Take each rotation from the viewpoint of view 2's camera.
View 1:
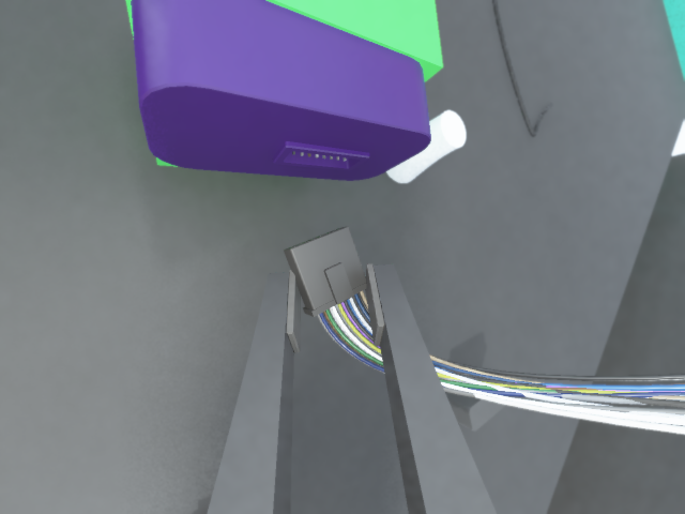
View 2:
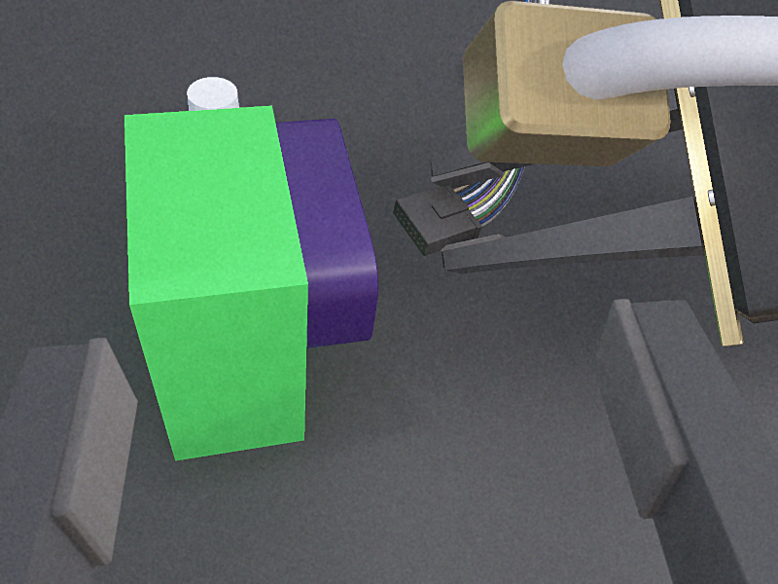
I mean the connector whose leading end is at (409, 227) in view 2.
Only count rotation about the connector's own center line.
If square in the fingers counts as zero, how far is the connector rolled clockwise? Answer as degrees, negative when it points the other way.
-28
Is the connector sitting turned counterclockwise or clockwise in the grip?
Counterclockwise
